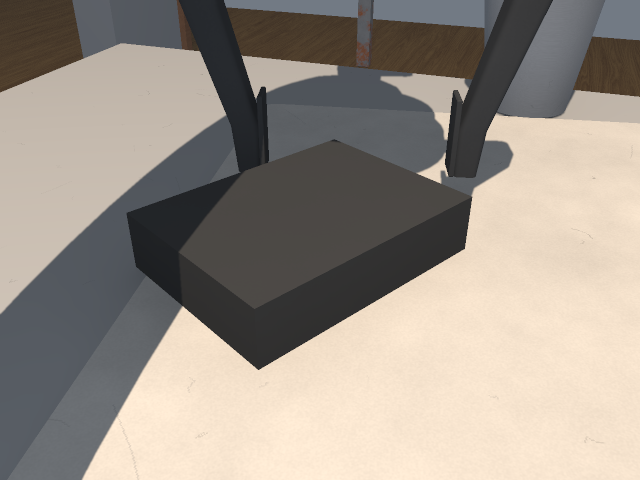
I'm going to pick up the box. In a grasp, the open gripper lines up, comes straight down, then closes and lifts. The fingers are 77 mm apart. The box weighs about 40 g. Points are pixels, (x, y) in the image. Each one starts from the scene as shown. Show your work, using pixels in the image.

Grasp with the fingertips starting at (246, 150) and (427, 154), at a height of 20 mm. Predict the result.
Way in: clear.
The fingers overlap it by 3 mm from their tips.
They meet a corner or a slope.
That's too steep for friction to hold.
Answer: It slips out as the fingers close.

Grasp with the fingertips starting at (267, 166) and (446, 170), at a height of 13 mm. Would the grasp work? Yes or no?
Way in: clear.
The fingers overlap it by 10 mm from their tips.
They meet a corner or a slope.
That's too steep for friction to hold.
Answer: No
